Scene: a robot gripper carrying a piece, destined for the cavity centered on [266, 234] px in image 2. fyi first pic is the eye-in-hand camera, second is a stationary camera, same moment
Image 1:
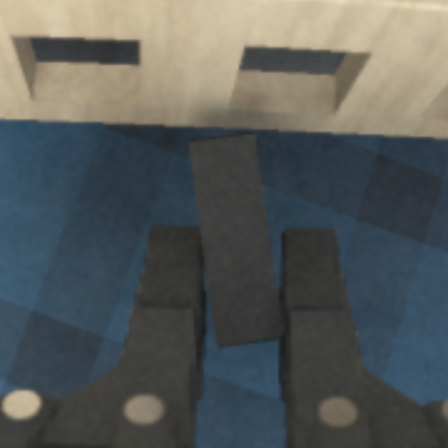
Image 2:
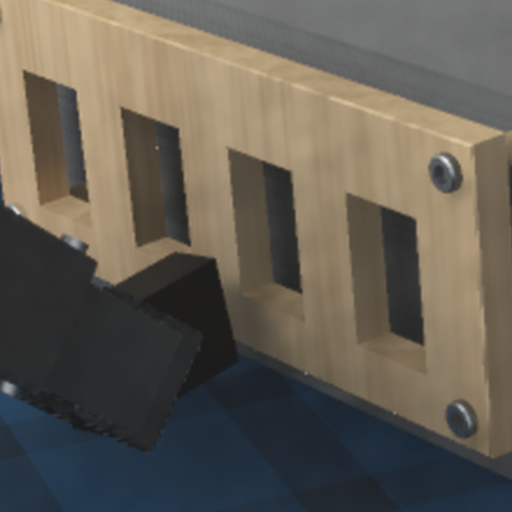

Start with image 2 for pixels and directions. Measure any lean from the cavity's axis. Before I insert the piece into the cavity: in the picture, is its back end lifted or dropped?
Dropped
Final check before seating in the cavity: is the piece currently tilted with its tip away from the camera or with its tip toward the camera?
It is tilted with its tip 6° away from the camera.
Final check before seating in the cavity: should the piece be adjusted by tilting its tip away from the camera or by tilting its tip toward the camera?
It should be adjusted by tilting its tip 6° toward the camera.
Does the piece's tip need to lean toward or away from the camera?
It needs to lean toward the camera.
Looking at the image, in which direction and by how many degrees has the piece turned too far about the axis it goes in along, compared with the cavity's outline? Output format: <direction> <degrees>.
counterclockwise 6
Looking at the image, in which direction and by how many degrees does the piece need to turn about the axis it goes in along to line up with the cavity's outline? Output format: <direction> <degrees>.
clockwise 6
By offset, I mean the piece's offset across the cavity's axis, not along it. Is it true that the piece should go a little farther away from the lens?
No
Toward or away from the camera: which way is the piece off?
Away from the camera
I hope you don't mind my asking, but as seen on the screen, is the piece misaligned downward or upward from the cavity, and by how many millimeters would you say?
Downward, 8 mm
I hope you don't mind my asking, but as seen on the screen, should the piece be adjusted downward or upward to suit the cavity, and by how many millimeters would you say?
Upward, 8 mm
